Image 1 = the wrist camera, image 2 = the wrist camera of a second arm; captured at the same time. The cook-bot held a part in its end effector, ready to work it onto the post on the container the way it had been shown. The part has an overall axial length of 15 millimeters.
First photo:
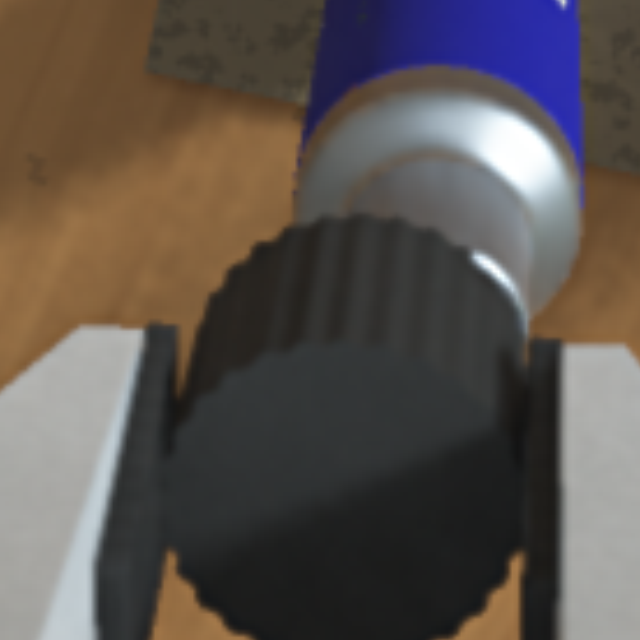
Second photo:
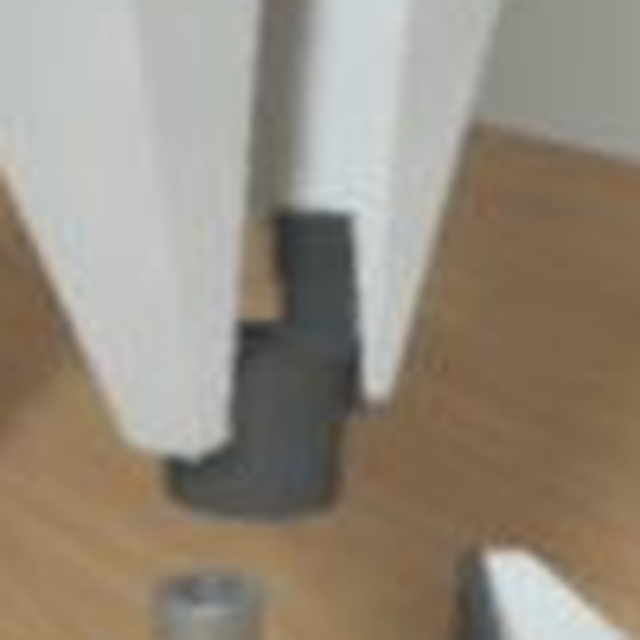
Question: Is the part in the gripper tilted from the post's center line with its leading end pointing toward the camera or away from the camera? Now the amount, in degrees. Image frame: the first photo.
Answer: away, 2.3 degrees

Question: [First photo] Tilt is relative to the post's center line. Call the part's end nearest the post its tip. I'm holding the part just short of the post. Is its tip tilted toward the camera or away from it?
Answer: Away from the camera.

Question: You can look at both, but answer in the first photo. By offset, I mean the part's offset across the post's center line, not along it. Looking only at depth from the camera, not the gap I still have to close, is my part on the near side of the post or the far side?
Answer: It's on the near side.

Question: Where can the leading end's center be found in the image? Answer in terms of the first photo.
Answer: (361, 367)

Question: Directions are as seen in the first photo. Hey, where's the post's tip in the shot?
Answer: (428, 334)

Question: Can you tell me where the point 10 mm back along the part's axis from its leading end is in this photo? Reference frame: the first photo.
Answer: (349, 455)

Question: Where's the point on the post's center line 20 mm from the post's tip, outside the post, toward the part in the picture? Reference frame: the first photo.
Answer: (415, 518)

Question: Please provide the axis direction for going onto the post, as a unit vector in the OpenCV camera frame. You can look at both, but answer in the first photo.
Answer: [-0.02, -0.37, 0.93]

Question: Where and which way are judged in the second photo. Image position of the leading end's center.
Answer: (252, 491)

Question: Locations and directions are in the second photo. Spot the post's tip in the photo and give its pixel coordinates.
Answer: (206, 588)

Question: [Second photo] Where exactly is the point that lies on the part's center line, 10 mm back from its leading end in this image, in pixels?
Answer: (255, 394)

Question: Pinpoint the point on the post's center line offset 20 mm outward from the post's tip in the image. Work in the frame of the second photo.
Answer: (205, 396)

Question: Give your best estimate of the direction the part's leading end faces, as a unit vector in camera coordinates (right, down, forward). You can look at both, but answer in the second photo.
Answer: [-0.03, 0.97, 0.25]

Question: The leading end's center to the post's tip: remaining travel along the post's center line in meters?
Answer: 0.0102 m

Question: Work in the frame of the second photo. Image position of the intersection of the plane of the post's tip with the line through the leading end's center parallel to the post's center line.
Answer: (252, 588)

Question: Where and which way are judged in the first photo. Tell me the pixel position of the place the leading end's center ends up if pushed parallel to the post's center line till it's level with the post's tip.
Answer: (370, 281)
